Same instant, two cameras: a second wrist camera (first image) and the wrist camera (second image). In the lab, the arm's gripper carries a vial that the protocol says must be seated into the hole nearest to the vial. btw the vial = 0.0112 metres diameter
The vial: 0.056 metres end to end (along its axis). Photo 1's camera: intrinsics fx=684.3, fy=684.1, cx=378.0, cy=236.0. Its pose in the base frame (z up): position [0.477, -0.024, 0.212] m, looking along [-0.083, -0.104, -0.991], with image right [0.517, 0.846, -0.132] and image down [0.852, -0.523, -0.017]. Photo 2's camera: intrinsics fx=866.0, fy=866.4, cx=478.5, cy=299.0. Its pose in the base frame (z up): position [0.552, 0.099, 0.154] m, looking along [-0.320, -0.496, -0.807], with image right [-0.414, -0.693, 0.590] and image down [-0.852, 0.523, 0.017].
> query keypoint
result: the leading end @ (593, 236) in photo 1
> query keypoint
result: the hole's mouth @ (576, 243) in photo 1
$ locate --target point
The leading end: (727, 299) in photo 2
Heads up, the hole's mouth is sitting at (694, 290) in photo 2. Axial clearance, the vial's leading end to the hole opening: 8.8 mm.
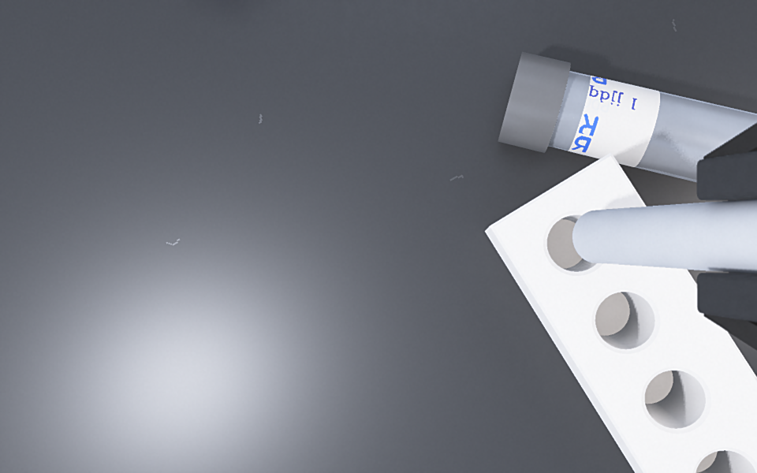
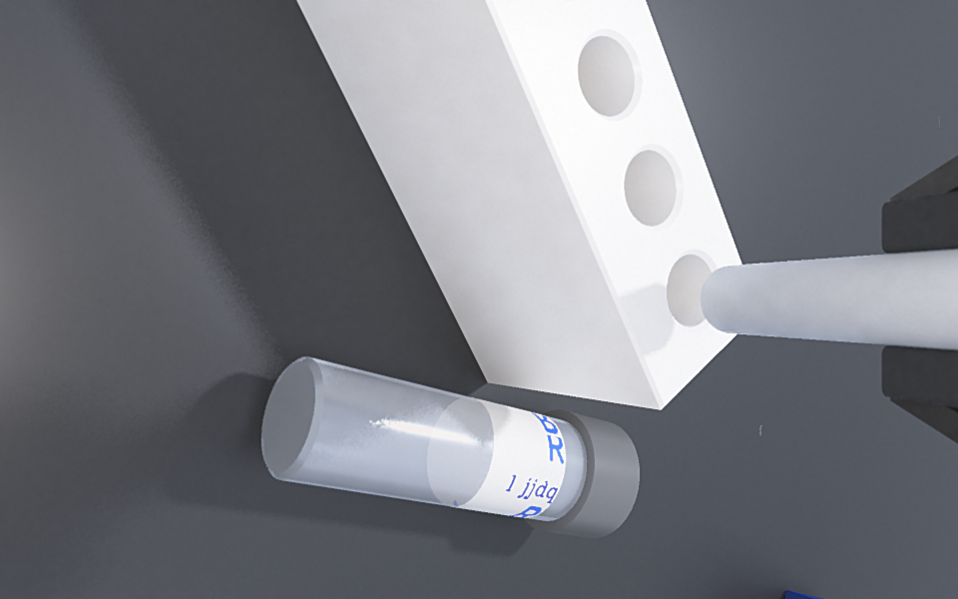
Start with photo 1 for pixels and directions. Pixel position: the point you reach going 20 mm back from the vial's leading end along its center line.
(653, 236)
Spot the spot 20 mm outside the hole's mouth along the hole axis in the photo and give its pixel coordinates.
(592, 242)
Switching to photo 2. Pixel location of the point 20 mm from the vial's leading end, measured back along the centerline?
(800, 299)
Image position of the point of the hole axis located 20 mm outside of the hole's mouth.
(795, 291)
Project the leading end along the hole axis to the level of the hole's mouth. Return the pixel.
(686, 298)
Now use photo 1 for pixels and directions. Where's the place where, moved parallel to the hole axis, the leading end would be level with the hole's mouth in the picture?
(586, 237)
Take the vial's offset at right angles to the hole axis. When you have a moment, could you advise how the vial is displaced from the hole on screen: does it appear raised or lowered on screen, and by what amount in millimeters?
Raised, 1.4 mm
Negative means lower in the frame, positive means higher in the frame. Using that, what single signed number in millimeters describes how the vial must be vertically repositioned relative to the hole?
-1.4 mm
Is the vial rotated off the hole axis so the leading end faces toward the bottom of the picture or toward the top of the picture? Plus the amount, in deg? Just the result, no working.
1° up
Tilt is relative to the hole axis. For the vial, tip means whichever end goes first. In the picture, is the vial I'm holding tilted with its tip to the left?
Yes
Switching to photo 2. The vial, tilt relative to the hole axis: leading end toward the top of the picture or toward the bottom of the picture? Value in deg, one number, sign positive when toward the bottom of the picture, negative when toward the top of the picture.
1
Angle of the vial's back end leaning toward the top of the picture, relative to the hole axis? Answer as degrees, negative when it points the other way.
1
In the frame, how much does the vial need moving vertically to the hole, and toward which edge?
1.4 mm, toward the top edge
